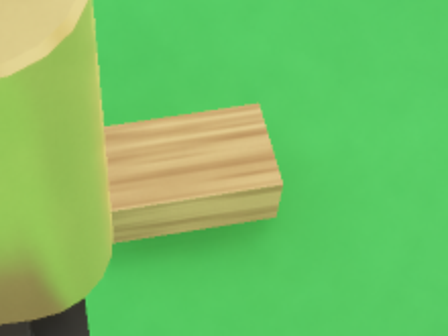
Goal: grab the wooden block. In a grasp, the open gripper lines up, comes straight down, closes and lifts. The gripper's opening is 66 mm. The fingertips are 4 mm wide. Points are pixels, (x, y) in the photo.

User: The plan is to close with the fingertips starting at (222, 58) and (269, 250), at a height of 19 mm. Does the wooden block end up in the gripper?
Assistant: No
